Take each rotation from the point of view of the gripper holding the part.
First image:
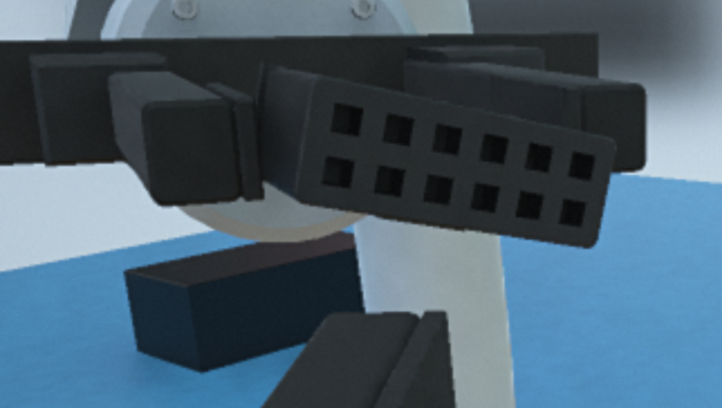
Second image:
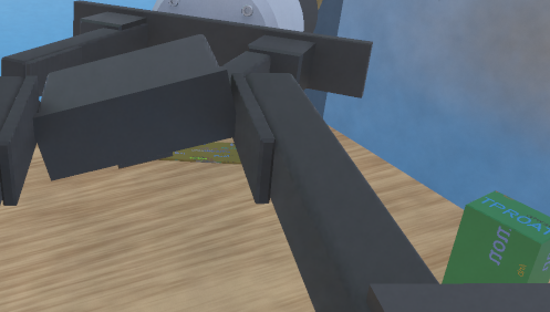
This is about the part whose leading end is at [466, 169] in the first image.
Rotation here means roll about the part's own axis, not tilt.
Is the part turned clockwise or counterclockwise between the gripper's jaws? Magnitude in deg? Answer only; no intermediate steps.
14 degrees counterclockwise
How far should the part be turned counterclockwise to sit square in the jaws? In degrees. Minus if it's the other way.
-14
